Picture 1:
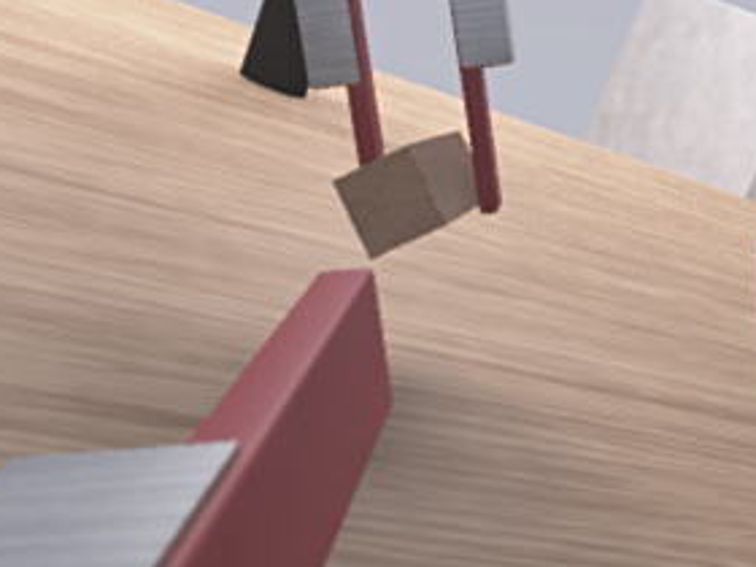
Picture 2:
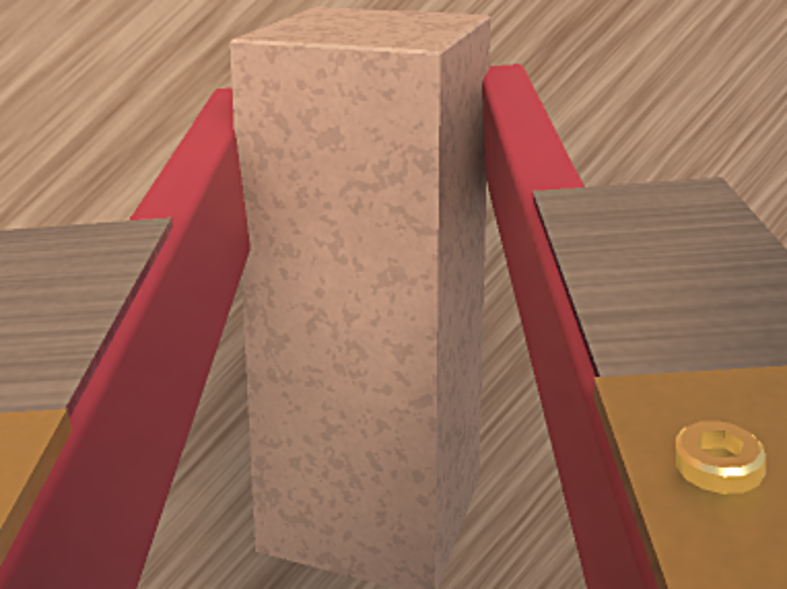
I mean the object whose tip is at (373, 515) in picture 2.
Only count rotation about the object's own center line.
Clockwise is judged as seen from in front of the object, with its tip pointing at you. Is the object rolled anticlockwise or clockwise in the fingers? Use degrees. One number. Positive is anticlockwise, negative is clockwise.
18

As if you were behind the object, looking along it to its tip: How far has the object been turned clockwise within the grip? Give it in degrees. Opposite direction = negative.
18
